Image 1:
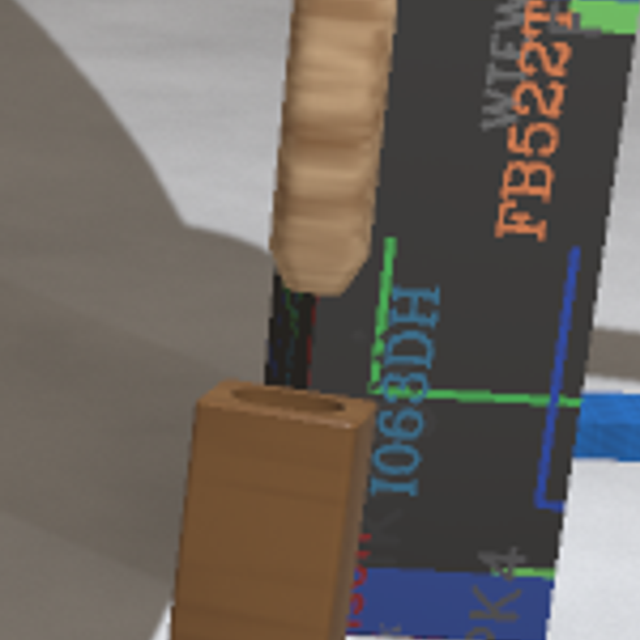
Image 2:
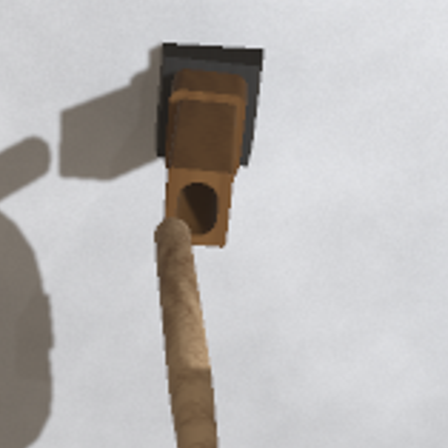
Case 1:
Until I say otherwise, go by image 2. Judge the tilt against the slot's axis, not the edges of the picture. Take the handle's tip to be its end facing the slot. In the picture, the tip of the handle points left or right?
left

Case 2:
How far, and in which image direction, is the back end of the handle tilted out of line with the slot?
7° to the right

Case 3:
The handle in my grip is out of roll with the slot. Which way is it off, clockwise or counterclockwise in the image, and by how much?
Counterclockwise, by 6°.

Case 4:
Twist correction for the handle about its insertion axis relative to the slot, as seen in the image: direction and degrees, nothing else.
clockwise 6°

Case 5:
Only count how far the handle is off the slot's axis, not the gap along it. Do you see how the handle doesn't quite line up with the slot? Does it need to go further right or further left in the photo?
It needs to go further right.

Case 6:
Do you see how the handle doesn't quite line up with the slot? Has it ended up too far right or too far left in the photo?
It's ended up too far left.
